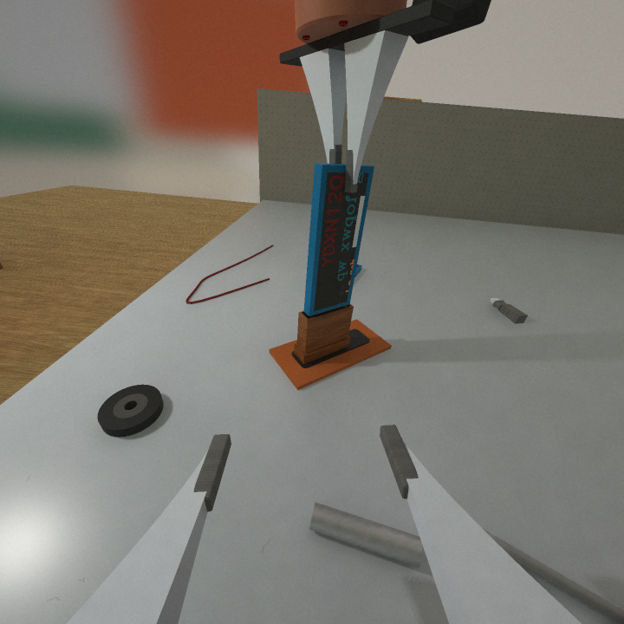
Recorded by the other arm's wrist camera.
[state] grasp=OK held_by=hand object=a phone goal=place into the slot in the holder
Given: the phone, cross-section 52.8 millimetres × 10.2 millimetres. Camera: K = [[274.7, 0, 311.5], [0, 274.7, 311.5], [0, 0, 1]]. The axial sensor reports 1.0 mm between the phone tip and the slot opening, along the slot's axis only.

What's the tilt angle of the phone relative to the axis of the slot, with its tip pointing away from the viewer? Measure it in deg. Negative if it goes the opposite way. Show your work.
If it were straight, the phone would be seen about 59° from end-on
It's seen about 58° from end-on
Its rear end leans 59 - 58 = 1° toward the viewer, so its tip points away from the viewer
Final answer: 1
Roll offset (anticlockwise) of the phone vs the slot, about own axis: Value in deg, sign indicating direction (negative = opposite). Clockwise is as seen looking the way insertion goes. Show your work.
Across its tip, its midline runs from (306, 314) to (346, 302)
Matched to the slot, that would run from (306, 314) to (346, 302)
So it's rolled about 0°
Final answer: 0
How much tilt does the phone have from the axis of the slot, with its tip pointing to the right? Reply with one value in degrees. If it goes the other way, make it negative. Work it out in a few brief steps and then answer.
Tip at (327, 308)
50 mm back along its center line: (333, 263)
If it were straight, that would be at (332, 263)
The difference has a component of 0.3 px to the right
At about 1.05 px/mm, that's 0.3 / 1.05 = 0.3 mm
Its rear end leans asin(0.3 / 50) = 0° that way
Final answer: 0
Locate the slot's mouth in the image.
(327, 309)
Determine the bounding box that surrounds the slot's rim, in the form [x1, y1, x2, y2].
[301, 300, 350, 318]
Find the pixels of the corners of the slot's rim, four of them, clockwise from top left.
(301, 312), (343, 300), (350, 305), (308, 318)
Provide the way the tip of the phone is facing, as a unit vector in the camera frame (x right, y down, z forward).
[-0.08, 0.84, 0.54]
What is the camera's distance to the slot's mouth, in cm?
29.1 cm
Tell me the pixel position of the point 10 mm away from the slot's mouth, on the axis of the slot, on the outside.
(328, 300)
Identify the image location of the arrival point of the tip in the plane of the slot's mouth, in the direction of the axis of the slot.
(327, 308)
